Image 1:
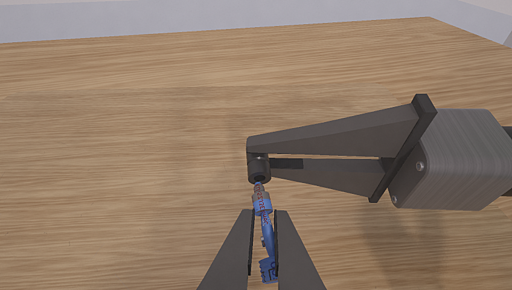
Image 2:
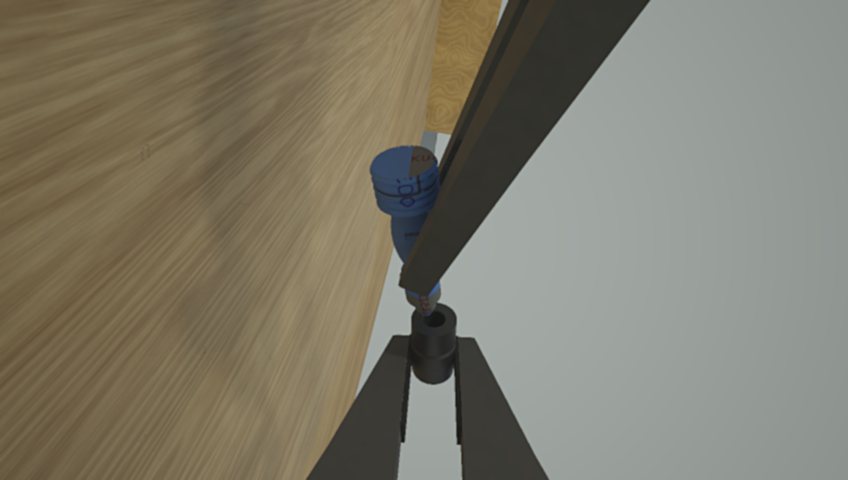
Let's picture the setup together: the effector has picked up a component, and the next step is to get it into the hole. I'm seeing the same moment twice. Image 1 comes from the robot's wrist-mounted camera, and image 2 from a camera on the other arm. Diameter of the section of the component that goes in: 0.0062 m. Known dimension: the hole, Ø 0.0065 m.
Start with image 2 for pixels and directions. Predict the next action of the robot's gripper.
Swing the component's tail end 6 deg right and 5 deg to the far side, pivoting on its tip. Shift the component 2.3 mm right and 1.4 mm to the near side. Then slide it straight in.
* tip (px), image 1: x=257, y=183
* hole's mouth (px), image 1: x=259, y=178
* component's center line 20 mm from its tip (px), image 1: x=264, y=216
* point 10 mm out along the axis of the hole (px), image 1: x=261, y=193
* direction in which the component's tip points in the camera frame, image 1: [-0.18, -0.81, 0.56]
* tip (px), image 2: x=426, y=311
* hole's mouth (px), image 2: x=434, y=318
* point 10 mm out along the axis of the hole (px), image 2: x=434, y=293
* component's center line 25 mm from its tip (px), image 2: x=416, y=249
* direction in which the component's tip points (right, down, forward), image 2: [0.10, 0.75, 0.66]
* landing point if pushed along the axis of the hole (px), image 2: x=426, y=314
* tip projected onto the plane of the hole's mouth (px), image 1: x=257, y=181

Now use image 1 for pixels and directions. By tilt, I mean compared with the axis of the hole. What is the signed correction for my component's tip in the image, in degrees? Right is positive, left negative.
5°

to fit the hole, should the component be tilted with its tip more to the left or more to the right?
right

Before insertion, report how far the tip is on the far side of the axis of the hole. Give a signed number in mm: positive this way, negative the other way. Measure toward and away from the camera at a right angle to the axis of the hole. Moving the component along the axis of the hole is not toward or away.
2.3

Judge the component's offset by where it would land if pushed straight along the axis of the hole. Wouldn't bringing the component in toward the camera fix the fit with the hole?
Yes
